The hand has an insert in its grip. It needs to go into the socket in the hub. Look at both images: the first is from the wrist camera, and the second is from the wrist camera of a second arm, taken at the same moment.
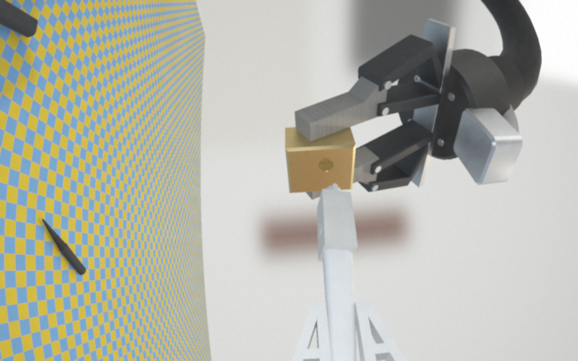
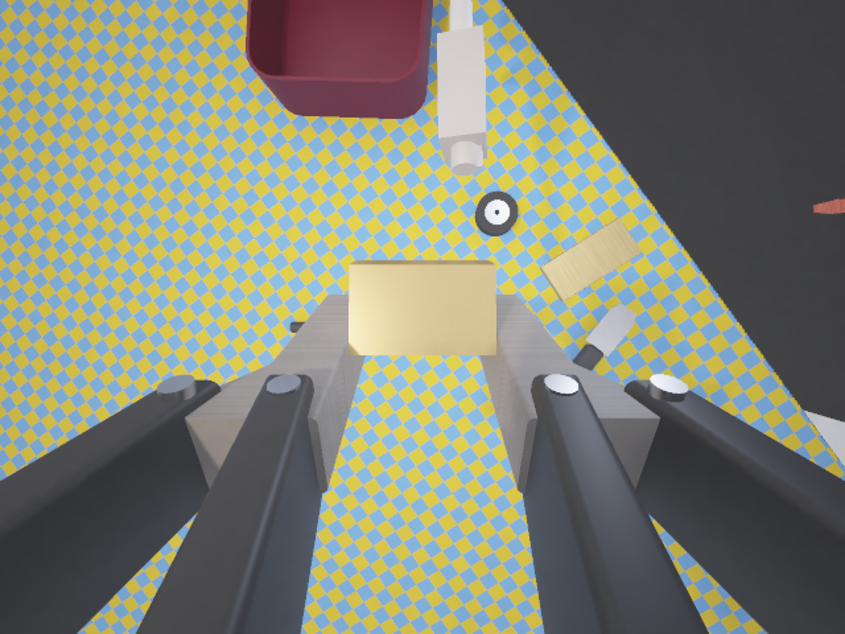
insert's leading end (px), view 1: (332, 190)
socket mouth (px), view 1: (325, 165)
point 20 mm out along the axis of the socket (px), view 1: (330, 194)
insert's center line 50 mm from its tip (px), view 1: (340, 304)
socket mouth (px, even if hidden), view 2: (437, 271)
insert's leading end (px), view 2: (464, 169)
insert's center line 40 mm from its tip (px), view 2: (461, 16)
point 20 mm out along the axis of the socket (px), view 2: (437, 187)
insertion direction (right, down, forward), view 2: [0.00, 1.00, -0.05]
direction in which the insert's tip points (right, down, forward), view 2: [0.01, 0.99, -0.10]
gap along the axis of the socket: 24 mm
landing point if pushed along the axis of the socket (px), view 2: (465, 270)
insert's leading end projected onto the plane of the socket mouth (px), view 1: (326, 154)
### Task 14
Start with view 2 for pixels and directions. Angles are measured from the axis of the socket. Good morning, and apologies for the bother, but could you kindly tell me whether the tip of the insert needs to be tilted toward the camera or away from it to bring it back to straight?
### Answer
Away
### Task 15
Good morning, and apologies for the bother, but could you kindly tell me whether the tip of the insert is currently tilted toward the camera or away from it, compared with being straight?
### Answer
Toward
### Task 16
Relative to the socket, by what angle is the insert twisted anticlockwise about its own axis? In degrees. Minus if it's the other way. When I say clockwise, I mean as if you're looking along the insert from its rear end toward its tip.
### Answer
-12
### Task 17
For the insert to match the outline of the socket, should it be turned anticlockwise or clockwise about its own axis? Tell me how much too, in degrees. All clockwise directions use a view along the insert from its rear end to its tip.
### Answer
anticlockwise, 12 degrees
